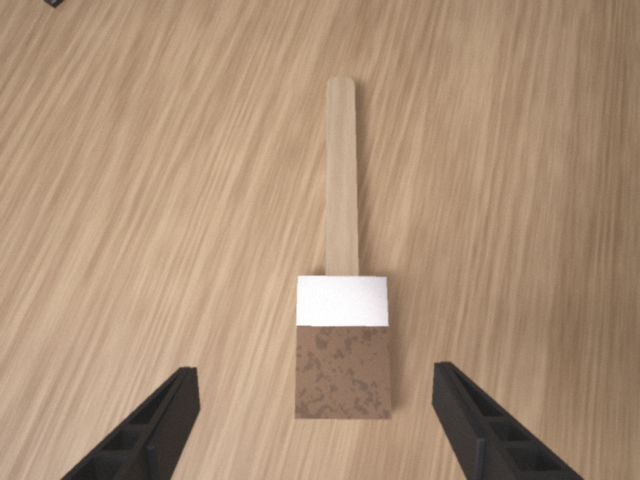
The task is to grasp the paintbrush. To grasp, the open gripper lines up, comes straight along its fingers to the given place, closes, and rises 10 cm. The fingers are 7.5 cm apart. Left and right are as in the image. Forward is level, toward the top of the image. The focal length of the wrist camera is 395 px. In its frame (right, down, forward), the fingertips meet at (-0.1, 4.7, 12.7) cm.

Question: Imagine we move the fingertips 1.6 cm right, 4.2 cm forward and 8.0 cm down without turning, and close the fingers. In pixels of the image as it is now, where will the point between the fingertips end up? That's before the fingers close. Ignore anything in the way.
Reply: (346, 294)

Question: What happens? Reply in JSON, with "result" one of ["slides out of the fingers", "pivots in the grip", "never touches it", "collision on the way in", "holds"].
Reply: {"result": "holds"}
